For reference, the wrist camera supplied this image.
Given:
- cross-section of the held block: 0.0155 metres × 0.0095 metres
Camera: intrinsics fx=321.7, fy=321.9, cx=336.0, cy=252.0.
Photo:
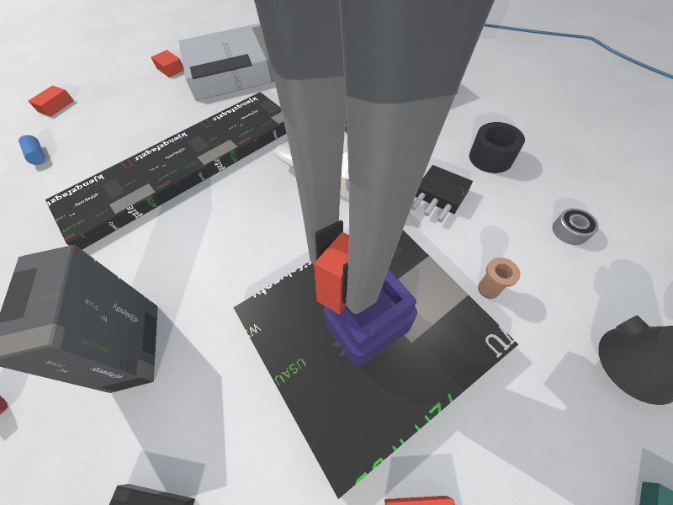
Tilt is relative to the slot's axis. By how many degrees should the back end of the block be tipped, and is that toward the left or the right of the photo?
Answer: 3°, toward the left.
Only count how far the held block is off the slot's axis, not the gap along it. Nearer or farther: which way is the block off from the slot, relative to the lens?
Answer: Farther
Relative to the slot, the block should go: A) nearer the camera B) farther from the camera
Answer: A
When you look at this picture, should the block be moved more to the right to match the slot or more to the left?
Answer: right
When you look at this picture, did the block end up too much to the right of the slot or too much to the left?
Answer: left
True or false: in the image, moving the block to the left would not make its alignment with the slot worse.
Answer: False
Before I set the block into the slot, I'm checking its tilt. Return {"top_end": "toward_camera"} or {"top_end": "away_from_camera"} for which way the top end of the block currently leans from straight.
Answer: {"top_end": "away_from_camera"}
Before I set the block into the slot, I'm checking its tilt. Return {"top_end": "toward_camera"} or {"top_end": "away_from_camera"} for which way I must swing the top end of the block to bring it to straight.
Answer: {"top_end": "toward_camera"}
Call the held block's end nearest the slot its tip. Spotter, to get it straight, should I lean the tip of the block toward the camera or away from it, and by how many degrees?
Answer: Away from the camera, 7°
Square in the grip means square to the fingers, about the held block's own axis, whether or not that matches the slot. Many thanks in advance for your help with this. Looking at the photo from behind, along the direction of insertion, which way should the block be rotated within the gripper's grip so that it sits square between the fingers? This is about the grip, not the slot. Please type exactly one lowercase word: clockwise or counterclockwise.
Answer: clockwise
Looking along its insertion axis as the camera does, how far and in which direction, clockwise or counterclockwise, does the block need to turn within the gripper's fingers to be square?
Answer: It needs to turn 22° clockwise in the fingers.
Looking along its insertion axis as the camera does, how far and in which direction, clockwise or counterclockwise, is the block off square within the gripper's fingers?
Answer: It's 22° counterclockwise off square in the fingers.
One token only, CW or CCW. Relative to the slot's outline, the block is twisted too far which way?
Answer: CCW
